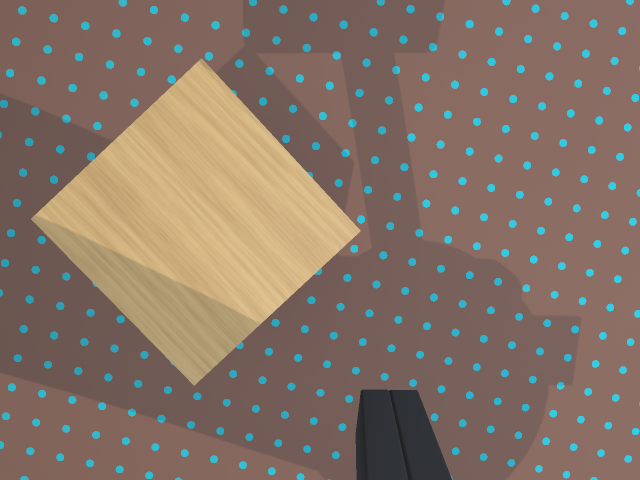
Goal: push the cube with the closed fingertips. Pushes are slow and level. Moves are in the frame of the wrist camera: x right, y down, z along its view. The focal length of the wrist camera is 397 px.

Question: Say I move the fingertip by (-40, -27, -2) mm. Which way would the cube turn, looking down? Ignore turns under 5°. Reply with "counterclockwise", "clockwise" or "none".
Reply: clockwise
